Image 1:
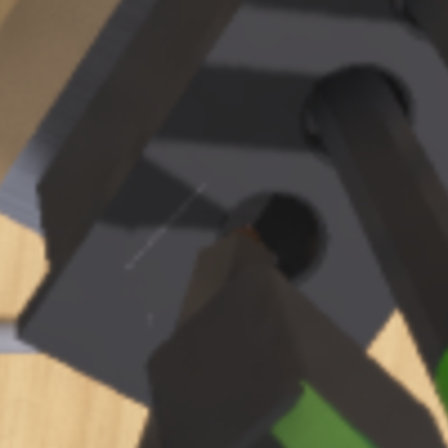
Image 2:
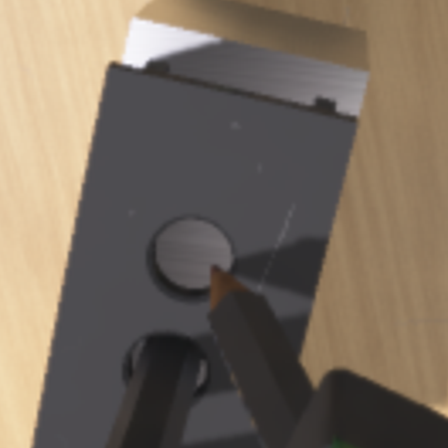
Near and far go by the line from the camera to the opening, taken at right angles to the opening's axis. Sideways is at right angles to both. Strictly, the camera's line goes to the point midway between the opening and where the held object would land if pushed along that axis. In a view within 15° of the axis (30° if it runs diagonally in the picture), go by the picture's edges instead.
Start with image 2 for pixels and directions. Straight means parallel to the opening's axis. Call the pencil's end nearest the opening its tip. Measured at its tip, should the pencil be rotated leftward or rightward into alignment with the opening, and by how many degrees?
Rightward, 15°
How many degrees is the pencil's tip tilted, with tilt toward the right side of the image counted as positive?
-15°
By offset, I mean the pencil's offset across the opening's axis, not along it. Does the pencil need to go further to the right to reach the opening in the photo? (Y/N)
N
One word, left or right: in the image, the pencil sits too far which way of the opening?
right
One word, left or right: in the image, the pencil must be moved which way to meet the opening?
left
